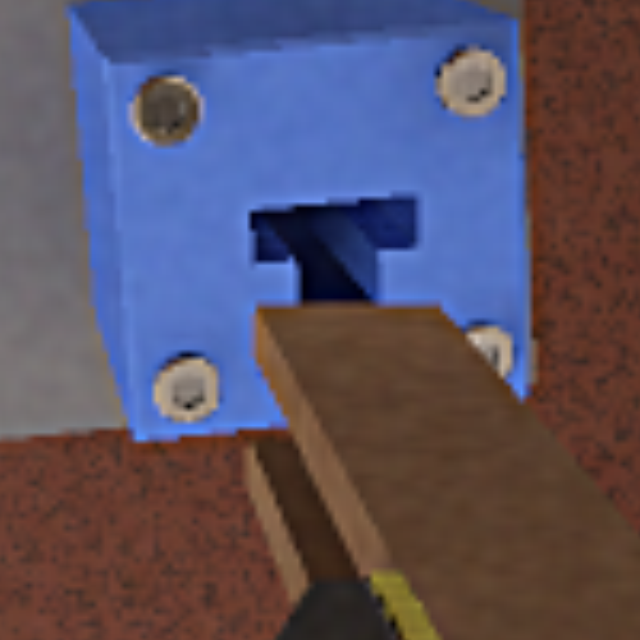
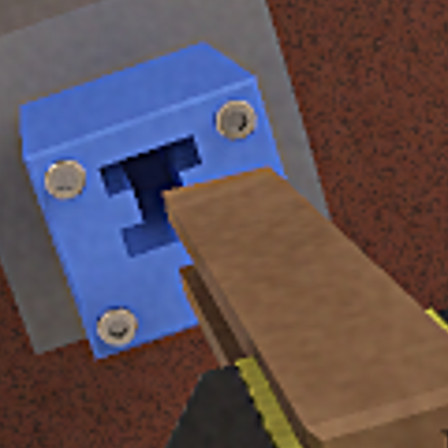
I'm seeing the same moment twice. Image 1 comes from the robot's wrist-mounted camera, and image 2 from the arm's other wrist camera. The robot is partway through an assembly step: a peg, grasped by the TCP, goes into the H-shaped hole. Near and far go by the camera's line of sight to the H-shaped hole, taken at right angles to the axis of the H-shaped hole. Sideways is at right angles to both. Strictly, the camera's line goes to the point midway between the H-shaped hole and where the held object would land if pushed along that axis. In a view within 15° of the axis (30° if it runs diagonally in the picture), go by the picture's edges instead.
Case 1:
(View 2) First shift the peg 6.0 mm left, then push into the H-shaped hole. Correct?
Not yet. Turn the peg 6 deg counterclockwise, as seen from its rear end. Then make that move, and guide it straight in.
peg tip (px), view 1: (340, 392)
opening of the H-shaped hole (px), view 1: (339, 285)
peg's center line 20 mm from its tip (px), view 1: (390, 476)
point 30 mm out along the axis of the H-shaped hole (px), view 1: (410, 374)
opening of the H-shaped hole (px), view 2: (161, 197)
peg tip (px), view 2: (225, 228)
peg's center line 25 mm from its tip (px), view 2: (265, 283)
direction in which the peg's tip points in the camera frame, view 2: [-0.01, -0.21, 0.98]
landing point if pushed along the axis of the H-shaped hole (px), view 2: (192, 179)
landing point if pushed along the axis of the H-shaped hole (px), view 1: (280, 302)
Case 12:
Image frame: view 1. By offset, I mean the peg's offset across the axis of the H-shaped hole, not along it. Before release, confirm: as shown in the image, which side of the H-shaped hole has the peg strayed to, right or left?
Left
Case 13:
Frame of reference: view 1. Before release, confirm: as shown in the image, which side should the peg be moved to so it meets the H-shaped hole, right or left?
Right
